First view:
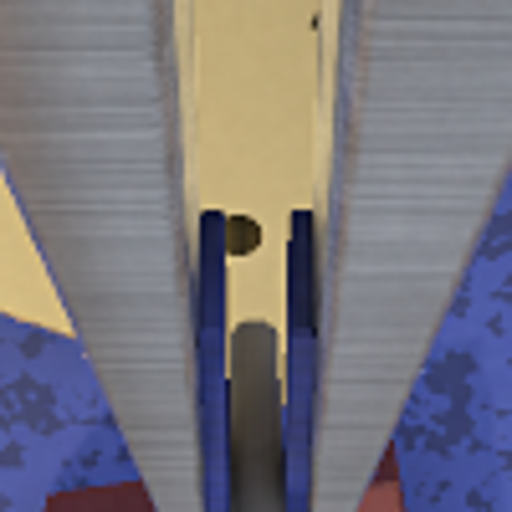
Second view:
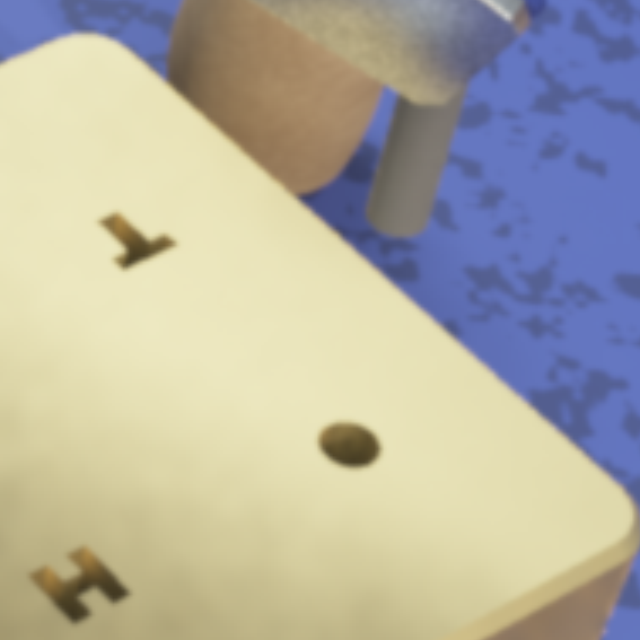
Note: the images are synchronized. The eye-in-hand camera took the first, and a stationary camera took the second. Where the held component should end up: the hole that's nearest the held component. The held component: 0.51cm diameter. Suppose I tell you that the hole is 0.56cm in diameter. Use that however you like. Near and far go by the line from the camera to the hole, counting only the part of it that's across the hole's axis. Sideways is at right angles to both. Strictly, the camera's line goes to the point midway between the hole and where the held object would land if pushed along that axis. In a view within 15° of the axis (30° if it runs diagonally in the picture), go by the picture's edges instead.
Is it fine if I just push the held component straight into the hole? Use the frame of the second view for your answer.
No. Move the held component 1.6 mm to the right and 2.2 mm toward the viewer. Then slide it straight in.
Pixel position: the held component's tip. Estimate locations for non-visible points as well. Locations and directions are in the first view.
[254, 339]
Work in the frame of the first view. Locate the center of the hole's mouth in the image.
[238, 235]
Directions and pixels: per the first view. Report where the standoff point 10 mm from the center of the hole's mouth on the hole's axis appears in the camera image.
[238, 280]
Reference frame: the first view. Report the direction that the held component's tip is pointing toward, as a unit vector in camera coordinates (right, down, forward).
[-0.01, -0.61, 0.79]
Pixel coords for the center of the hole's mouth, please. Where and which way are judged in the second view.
[349, 444]
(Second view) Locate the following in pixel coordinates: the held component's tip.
[396, 216]
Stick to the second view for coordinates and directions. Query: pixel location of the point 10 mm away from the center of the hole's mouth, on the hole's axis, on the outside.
[372, 367]
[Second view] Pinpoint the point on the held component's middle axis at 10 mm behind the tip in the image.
[422, 125]
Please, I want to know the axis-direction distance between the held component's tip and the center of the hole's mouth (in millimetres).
25.5 mm
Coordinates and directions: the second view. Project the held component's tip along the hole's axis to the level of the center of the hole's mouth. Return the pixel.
[336, 422]
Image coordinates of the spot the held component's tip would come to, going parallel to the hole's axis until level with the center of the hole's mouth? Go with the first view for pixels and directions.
[253, 220]
